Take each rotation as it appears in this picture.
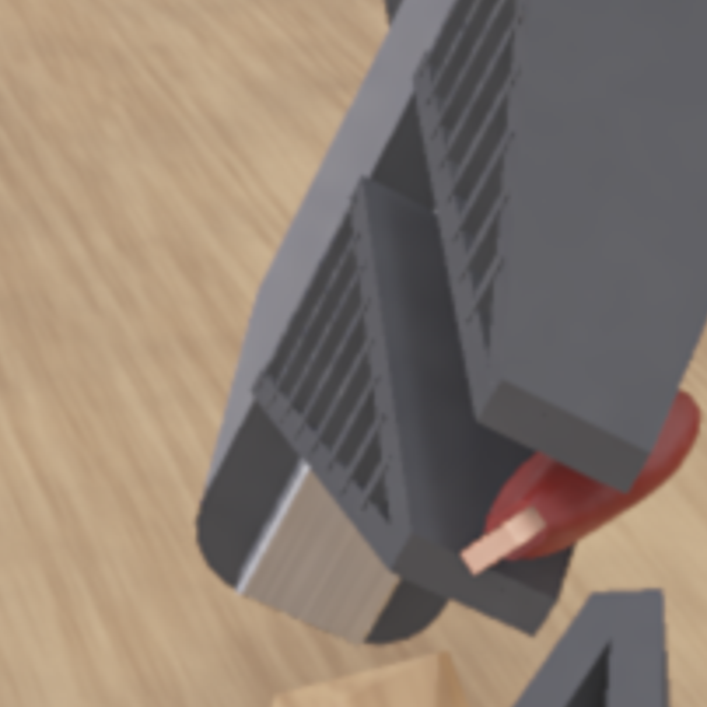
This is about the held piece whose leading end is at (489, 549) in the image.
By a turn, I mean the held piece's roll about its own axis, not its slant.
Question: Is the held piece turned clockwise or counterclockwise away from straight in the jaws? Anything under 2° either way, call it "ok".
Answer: Clockwise
